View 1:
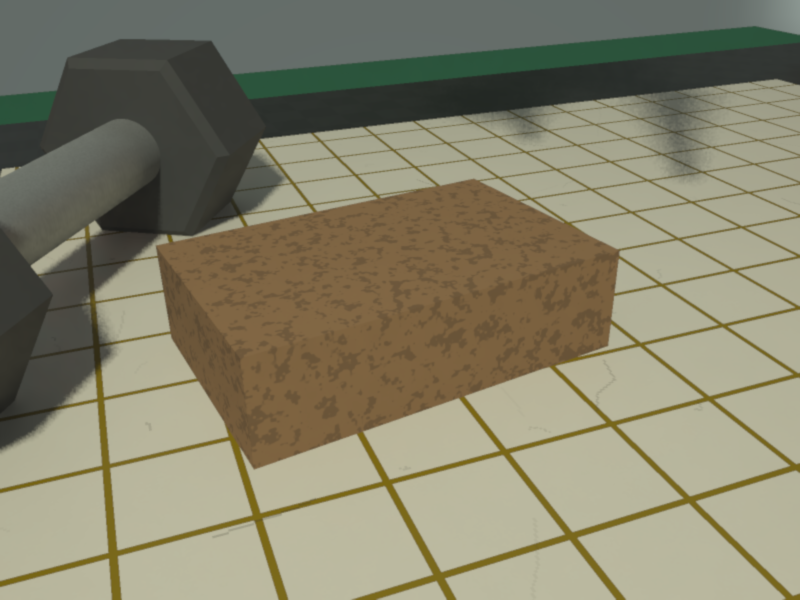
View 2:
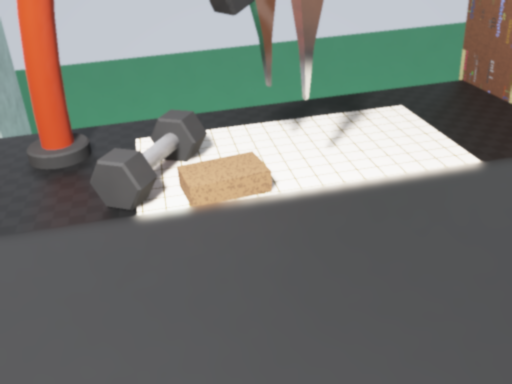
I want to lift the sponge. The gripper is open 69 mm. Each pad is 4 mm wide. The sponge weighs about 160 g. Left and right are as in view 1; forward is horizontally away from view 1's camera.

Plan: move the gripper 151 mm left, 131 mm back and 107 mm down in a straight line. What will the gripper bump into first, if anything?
The dumbbell
